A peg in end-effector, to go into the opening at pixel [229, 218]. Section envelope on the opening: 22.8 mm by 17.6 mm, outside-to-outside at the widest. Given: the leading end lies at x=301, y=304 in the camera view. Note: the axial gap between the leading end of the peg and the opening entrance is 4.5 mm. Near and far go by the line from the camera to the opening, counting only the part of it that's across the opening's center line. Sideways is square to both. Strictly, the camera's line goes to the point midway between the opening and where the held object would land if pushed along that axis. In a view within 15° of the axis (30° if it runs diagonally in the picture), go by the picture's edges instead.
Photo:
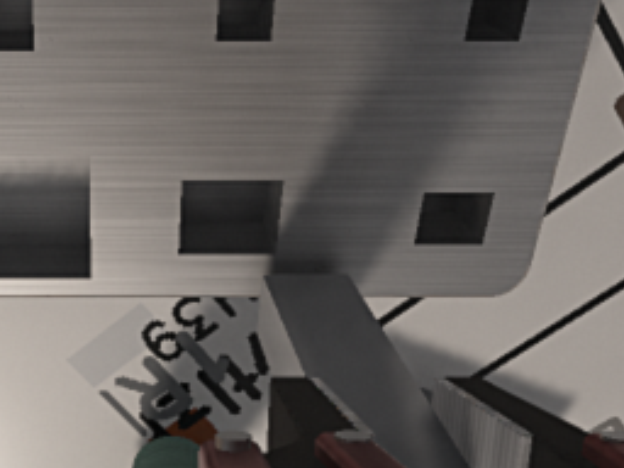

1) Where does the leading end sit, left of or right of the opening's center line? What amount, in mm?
8.9 mm right
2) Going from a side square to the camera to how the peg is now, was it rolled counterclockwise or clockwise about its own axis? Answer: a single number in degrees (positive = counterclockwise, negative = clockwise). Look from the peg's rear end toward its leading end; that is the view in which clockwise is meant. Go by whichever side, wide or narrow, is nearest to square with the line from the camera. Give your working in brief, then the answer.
Across its leading end, its midline runs from x=259, y=304 to x=344, y=303
Square to the camera, that would run from x=263, y=323 to x=341, y=284
So it's rolled about 29° clockwise
So: -29
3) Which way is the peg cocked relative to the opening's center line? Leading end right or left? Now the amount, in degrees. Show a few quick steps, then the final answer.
Leading end at x=301, y=304
30 mm back along its center line: x=329, y=362
If it were straight, that would be at x=326, y=366
The difference has a component of 4.5 px right
At about 4.92 px/mm, that's 4.5 / 4.92 = 0.9 mm
Its rear end leans asin(0.9 / 30) = 2° that way, so its leading end points left
So: 2° left
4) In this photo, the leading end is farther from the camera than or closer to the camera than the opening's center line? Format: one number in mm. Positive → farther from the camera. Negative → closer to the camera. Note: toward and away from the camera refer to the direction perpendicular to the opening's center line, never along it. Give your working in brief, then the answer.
Leading end at x=301, y=304, opening at x=229, y=218
Gap along the axis ≈ 4.5 mm
Pushed straight in, it lands at x=298, y=295
Its miss has a component of 96.7 px farther from the camera
Scale that way ≈ 3.91 px/mm
Offset = 96.7 / 3.91 = 24.7 mm
So: 24.7
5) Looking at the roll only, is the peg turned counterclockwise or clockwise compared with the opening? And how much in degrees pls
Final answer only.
0°
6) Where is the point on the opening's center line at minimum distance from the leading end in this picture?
x=232, y=226
